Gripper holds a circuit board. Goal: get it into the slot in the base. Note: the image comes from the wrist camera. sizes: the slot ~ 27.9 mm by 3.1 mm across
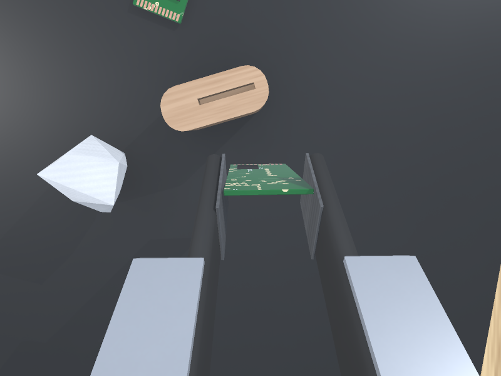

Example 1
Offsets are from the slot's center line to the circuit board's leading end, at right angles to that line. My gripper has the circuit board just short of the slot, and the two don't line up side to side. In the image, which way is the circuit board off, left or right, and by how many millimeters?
Right, 15.1 mm
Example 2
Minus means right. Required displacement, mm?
15.1 mm
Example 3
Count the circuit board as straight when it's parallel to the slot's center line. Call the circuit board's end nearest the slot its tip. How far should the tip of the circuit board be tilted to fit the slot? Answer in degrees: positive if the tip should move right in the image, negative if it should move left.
+2°
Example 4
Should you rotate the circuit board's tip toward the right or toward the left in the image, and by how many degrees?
Toward the right, 2°
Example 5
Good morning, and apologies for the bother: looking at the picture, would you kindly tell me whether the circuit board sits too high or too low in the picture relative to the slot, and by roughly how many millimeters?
Too low, by 33.8 mm
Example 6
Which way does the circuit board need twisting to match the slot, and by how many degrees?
Counterclockwise, 15°
